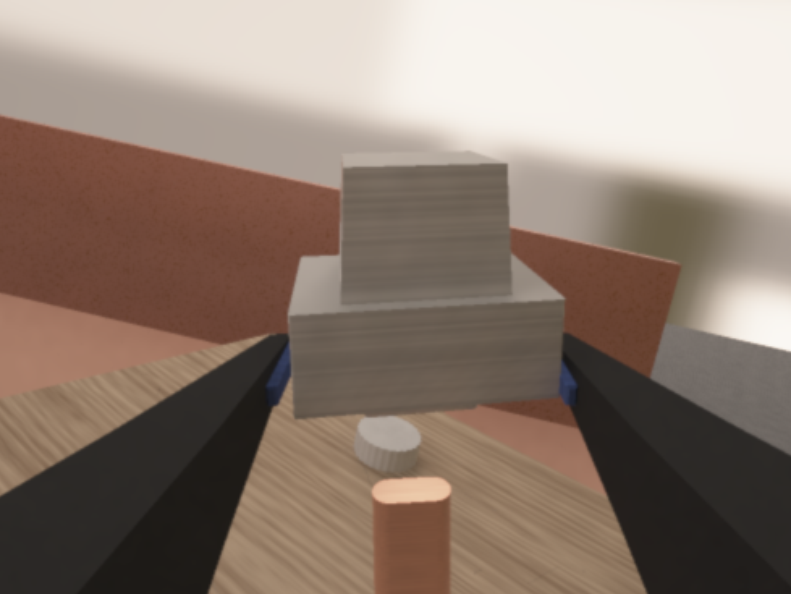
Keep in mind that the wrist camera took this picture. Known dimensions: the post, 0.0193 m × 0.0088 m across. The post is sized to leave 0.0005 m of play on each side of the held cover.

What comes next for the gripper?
Swing the held cover's tail end 4° further from the camera, pivoting on its leading end. Twist it 3° clockwise, as seen from its tail end. Move the held cover 1.5 mm to the left and 7.7 mm further from the camera. Then slide it straight on.
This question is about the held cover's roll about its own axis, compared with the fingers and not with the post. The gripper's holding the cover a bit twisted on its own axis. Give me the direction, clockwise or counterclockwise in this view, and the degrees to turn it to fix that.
Clockwise, 8°
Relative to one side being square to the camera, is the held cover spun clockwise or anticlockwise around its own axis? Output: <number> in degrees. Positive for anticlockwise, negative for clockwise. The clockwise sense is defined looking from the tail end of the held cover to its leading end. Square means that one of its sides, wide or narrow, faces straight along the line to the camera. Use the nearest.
9
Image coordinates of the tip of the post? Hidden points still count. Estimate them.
(411, 489)
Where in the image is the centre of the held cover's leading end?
(417, 396)
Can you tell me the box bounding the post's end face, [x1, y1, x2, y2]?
[372, 477, 450, 503]
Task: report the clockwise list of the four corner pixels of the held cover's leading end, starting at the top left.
(361, 384), (462, 376), (478, 409), (364, 419)
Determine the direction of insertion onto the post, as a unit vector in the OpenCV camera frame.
[0.01, 0.99, 0.13]
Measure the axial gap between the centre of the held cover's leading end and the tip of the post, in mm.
28.1
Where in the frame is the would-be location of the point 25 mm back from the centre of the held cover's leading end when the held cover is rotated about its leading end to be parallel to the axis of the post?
(416, 287)
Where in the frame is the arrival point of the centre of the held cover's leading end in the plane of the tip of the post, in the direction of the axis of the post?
(417, 511)
